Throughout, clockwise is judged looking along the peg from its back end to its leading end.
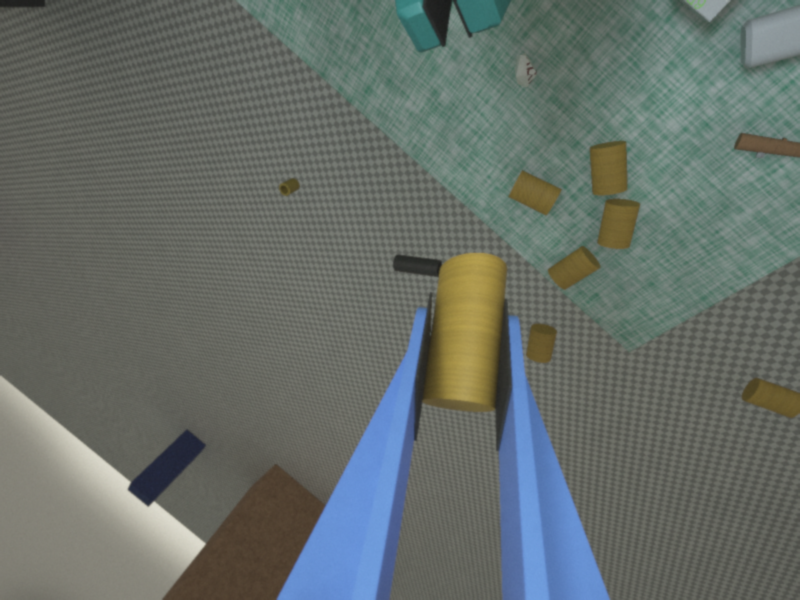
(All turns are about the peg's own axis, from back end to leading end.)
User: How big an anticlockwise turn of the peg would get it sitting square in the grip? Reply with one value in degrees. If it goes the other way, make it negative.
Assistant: 17

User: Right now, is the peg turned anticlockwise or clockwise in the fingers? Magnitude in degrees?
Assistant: 17° clockwise
